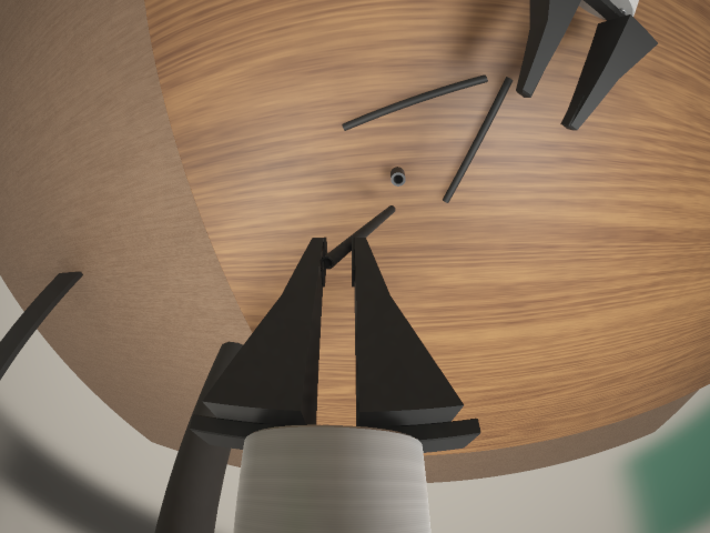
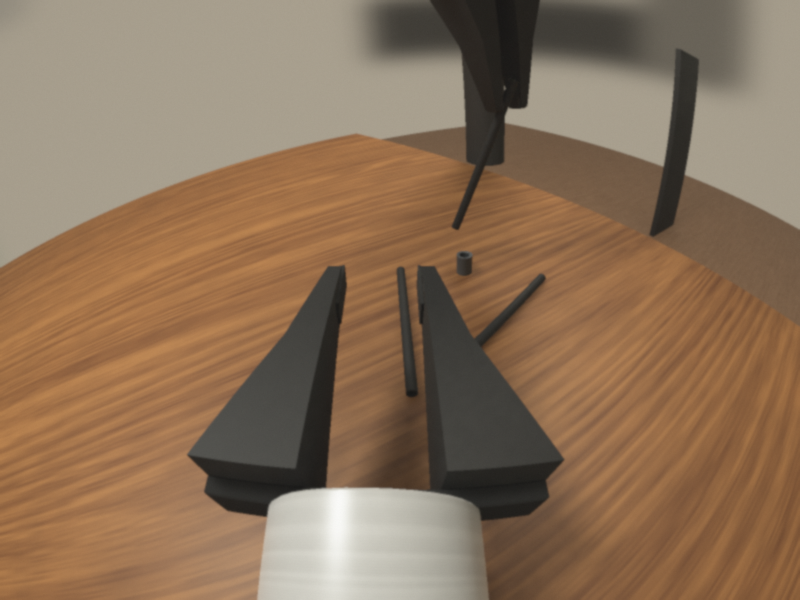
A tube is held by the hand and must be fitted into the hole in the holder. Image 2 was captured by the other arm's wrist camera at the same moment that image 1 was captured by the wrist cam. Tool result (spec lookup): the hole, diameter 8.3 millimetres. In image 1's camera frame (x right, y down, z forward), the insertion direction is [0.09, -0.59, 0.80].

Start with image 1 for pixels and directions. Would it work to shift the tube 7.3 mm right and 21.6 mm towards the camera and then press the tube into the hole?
Not yet. Swing the tube's tail end 14 degrees right and 15 degrees away from the camera, pivoting on its tip. Then make that move, and push it straight in.
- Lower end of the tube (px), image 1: [391, 209]
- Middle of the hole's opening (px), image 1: [398, 179]
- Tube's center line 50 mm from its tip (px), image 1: [374, 223]
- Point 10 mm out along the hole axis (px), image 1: [398, 183]
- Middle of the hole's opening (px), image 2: [464, 254]
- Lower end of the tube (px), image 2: [455, 227]
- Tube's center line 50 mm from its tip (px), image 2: [476, 174]
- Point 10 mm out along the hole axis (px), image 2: [464, 243]
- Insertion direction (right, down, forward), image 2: [0.08, 0.81, 0.59]
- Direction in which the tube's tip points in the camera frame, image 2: [-0.26, 0.72, 0.65]
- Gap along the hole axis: 13.4 mm
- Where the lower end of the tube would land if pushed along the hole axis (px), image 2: [455, 242]
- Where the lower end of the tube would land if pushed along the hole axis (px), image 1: [391, 202]
